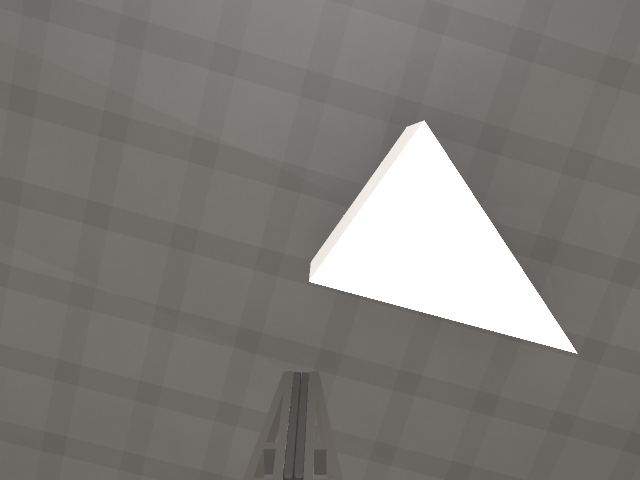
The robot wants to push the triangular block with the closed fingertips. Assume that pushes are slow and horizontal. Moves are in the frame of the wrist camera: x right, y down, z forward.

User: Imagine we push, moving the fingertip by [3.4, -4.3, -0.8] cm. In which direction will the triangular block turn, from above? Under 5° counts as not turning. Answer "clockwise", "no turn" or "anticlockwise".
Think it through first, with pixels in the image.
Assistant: The push goes from [301, 380] to [425, 230].
In the image, it goes mostly up.
The center of mass is at [428, 247]. Projected to the push's height, it's at [432, 250].
The push's line passes left of the center of mass.
Pushing up, left of the center of mass, turns it clockwise.
Answer: clockwise

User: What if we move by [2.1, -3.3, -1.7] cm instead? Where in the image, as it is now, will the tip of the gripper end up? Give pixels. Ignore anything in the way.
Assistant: [382, 269]

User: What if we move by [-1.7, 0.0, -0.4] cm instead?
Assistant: [239, 384]

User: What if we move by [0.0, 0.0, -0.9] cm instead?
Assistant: [299, 391]
